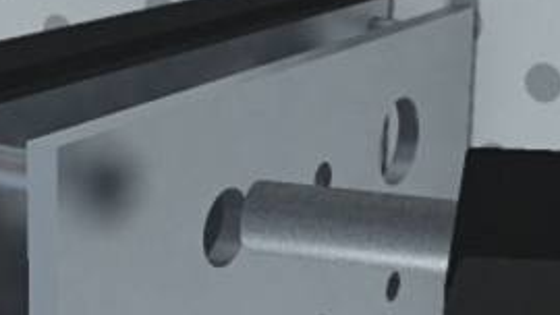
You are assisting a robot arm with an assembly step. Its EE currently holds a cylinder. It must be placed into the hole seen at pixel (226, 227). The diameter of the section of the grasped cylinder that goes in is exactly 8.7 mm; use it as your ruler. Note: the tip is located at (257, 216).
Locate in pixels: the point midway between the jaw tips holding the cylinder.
(528, 237)
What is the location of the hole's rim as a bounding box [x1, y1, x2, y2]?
[203, 187, 248, 267]
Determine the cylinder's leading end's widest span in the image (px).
75
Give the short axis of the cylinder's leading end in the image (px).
32
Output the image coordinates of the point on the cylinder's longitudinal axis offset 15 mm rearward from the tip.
(377, 230)
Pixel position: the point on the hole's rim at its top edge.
(235, 187)
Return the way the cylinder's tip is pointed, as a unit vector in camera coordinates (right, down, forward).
[-0.96, -0.07, 0.25]
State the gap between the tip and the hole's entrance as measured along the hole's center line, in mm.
10.3
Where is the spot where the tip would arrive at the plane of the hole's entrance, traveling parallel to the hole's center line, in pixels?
(182, 202)
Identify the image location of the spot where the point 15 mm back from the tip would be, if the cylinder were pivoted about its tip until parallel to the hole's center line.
(371, 239)
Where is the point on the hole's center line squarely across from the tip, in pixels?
(297, 241)
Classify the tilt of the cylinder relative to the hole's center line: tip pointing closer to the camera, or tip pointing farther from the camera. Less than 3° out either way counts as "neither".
closer
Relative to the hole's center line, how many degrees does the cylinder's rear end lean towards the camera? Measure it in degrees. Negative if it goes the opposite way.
-5
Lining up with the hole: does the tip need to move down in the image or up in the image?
down
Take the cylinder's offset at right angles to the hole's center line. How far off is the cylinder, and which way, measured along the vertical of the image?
2.0 mm toward the top
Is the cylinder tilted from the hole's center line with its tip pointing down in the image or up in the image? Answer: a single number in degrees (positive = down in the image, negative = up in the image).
4
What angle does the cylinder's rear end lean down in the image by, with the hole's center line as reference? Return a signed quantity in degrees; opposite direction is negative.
-4
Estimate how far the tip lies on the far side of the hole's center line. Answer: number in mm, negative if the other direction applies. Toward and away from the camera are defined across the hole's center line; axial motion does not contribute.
-11.0
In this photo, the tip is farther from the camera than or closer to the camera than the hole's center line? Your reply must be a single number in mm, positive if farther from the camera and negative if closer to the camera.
-11.0
